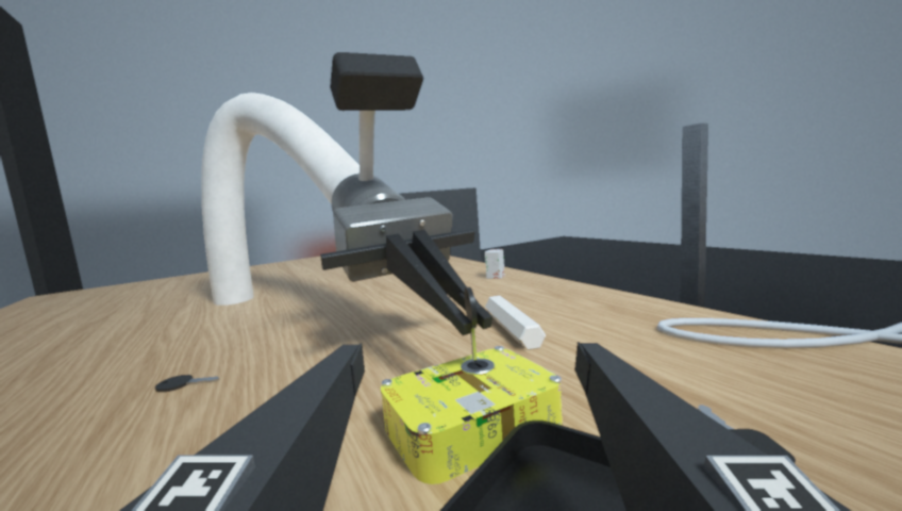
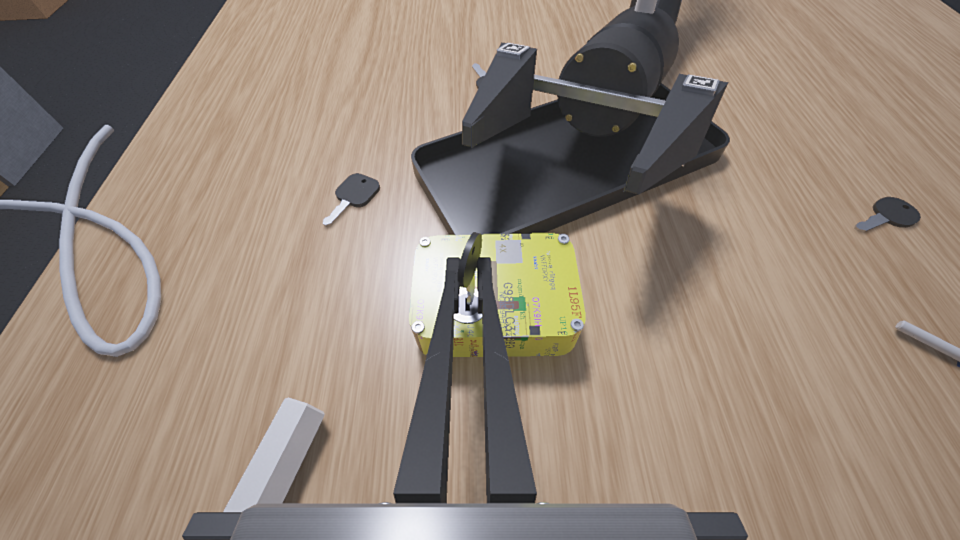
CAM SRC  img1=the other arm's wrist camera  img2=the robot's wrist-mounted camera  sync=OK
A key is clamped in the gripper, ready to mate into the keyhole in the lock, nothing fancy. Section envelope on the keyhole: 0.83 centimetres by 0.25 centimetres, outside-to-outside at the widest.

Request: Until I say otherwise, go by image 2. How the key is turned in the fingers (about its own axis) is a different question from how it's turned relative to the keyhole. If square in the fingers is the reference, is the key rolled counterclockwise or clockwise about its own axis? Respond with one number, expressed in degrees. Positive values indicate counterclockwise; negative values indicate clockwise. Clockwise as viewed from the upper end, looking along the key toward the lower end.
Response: -20
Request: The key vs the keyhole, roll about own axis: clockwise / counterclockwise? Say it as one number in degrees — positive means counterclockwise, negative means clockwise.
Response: -20
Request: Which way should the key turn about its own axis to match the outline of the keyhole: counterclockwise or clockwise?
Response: Counterclockwise
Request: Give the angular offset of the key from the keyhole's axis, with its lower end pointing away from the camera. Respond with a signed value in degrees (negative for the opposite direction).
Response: -3
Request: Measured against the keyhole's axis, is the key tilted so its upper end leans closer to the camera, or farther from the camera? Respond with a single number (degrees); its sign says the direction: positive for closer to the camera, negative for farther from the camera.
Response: -3
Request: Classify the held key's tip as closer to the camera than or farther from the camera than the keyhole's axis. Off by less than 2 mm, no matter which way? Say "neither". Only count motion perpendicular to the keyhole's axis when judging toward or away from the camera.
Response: neither
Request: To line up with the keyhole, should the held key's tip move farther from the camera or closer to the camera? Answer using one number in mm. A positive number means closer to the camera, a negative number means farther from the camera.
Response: -0.7
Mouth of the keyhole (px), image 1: (477, 364)
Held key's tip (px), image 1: (474, 361)
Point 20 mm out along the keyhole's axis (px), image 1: (475, 334)
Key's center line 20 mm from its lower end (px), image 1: (472, 331)
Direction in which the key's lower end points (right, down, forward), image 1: [0.08, 0.97, 0.21]
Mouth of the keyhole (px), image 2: (467, 304)
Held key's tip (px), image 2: (470, 302)
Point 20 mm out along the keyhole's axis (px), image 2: (465, 284)
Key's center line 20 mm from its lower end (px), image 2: (470, 280)
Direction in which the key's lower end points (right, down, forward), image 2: [0.00, 0.59, 0.81]
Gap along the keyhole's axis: 2.7 mm
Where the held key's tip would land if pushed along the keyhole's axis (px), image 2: (470, 305)
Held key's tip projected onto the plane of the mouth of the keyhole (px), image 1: (475, 365)
